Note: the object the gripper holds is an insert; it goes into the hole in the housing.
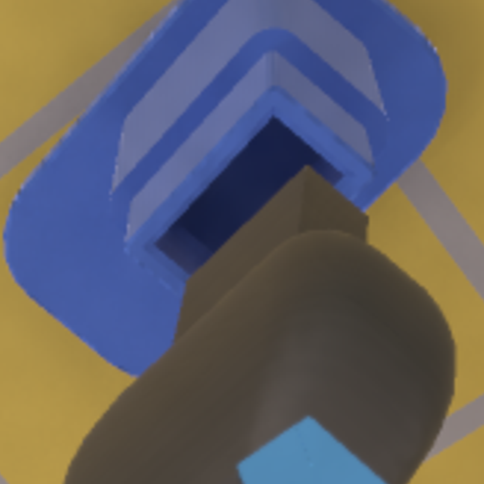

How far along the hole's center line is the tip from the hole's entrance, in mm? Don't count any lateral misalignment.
Can't tell exactly from nearly end-on: probably 5 to 25 mm. A look from the side would settle it.

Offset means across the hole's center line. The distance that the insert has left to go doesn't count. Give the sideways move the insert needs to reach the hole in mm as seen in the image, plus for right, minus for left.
-1 mm

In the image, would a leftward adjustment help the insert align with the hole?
Yes
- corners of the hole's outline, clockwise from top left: x=274, y=116, x=344, y=177, x=221, y=303, x=153, y=246
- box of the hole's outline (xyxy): [153, 116, 344, 303]

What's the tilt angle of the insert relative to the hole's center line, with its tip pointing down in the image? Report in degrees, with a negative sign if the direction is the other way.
-9
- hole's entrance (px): x=246, y=212
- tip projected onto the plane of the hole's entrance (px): x=270, y=181

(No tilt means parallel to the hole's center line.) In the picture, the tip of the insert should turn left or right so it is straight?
left

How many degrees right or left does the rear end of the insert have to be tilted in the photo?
3° right.
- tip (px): x=275, y=246

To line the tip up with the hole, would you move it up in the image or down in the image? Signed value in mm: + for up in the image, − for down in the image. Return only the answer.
-3

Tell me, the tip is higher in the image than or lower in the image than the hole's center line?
higher
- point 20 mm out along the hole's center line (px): x=249, y=279
